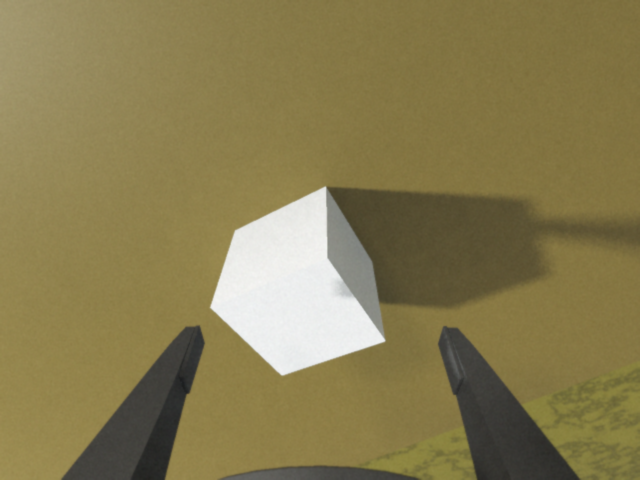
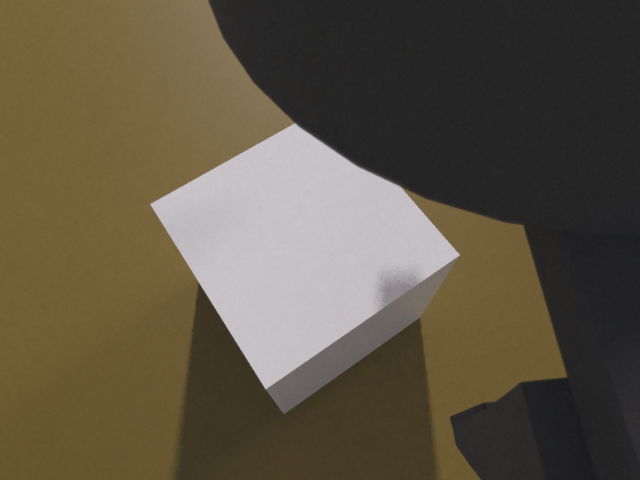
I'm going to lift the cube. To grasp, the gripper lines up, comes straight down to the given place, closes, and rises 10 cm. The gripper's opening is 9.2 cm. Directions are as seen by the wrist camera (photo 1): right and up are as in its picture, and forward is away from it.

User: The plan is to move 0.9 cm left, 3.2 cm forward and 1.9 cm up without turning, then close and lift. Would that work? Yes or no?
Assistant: No
